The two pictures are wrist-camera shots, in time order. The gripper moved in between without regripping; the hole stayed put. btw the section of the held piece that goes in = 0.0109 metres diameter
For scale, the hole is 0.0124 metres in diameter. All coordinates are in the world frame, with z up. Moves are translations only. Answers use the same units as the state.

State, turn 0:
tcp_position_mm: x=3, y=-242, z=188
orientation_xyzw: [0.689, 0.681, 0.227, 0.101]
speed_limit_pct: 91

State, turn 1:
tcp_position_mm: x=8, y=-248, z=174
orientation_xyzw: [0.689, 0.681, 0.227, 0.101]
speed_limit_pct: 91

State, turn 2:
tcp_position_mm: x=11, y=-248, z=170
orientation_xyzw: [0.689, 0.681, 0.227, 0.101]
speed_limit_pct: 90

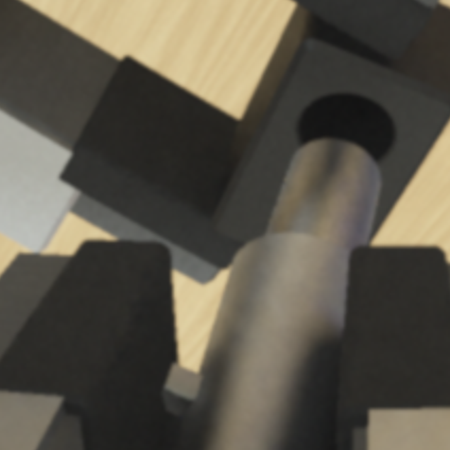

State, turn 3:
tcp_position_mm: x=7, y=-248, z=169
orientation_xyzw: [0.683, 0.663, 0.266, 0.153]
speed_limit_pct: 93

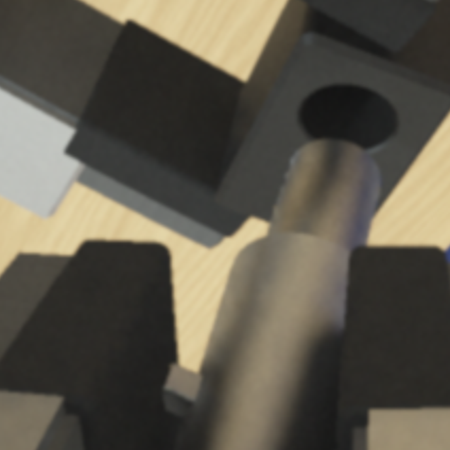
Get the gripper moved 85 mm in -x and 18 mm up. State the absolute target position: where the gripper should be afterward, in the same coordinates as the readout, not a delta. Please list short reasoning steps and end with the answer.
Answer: Now at x=7, y=-248, z=169
Move by x=-85, y=0, z=18
x: 7 - 85 = -78
y: -248 + 0 = -248
z: 169 + 18 = 187
Answer: x=-78, y=-248, z=187

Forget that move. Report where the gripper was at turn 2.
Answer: x=11, y=-248, z=170
